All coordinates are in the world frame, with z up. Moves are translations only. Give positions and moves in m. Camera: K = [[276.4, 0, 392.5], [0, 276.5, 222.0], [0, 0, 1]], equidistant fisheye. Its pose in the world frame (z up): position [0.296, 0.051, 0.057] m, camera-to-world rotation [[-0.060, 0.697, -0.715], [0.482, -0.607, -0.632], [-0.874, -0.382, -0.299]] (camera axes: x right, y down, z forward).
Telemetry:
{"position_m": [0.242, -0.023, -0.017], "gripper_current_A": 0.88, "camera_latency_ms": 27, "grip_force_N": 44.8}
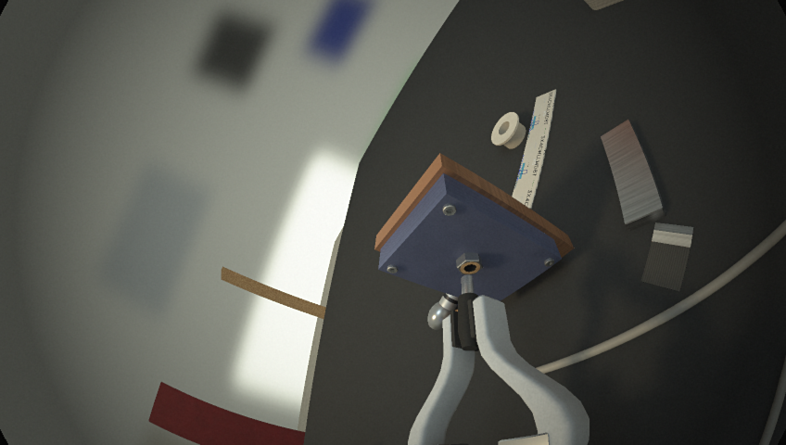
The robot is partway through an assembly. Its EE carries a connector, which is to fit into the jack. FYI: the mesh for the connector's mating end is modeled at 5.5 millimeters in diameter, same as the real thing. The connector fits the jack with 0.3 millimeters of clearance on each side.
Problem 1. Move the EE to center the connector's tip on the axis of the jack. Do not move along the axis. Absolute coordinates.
[0.242, -0.026, -0.023]
